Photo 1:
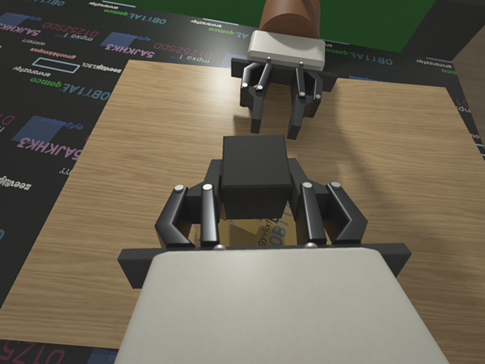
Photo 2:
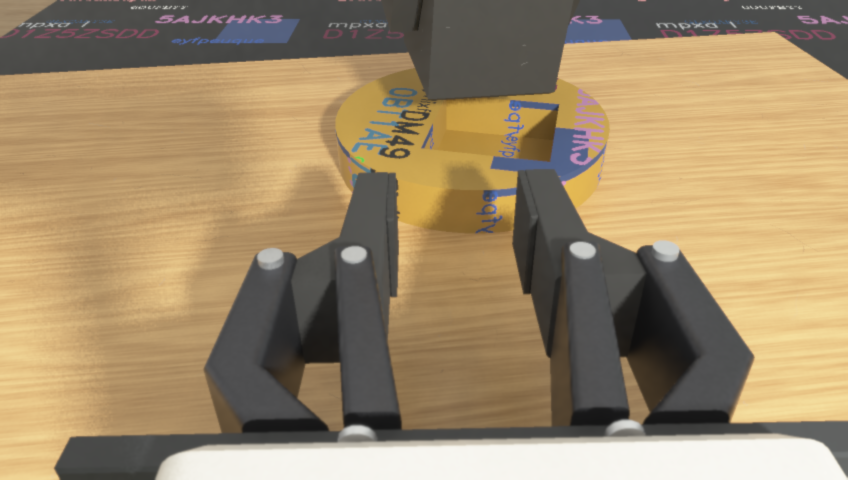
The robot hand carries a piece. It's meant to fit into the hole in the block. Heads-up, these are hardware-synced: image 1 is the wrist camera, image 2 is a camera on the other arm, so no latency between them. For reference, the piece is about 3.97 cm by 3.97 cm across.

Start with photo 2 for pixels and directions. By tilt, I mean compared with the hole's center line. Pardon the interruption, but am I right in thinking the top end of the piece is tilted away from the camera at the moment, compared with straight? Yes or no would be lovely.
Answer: No
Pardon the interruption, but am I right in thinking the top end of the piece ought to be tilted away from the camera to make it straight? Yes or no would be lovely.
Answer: Yes
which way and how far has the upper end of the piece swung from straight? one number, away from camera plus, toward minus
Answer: -3.3°
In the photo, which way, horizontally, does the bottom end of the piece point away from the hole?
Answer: Left
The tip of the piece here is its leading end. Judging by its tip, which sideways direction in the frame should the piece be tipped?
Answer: Right
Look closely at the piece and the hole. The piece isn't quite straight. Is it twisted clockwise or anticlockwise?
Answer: anticlockwise
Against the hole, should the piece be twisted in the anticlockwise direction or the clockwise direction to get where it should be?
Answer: clockwise
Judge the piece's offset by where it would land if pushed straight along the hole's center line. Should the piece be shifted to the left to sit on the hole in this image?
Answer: No
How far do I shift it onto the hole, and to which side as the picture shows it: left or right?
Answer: 7 mm to the right
